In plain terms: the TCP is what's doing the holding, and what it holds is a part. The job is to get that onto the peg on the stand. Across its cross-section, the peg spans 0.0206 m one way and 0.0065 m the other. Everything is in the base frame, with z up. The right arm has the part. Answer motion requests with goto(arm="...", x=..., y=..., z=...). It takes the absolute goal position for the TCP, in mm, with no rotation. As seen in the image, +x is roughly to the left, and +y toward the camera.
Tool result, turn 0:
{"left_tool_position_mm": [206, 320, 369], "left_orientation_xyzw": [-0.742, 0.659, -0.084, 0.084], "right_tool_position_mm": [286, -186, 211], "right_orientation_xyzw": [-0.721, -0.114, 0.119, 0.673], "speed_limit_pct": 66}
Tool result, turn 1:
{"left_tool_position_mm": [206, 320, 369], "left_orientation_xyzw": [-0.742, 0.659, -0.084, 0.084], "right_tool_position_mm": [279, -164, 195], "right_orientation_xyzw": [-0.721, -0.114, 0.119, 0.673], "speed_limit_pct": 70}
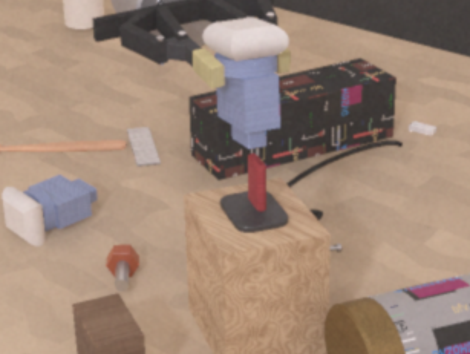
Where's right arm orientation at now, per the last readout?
[-0.721, -0.114, 0.119, 0.673]
